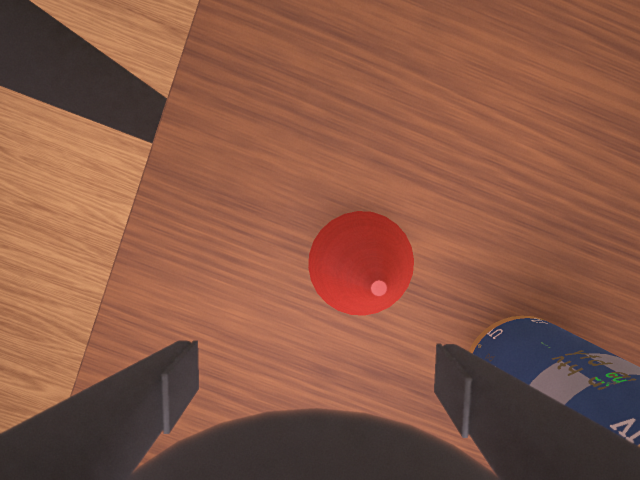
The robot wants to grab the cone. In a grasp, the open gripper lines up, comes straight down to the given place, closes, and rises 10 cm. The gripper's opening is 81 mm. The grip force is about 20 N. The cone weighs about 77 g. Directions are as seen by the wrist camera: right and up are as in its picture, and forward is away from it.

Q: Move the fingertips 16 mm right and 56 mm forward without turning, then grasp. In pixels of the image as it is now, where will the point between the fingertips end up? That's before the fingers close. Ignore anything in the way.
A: (348, 323)

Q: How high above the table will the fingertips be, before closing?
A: 45 mm

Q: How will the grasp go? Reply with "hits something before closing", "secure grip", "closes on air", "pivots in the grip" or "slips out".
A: closes on air

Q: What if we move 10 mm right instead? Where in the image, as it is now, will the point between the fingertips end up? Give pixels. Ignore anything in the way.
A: (345, 366)
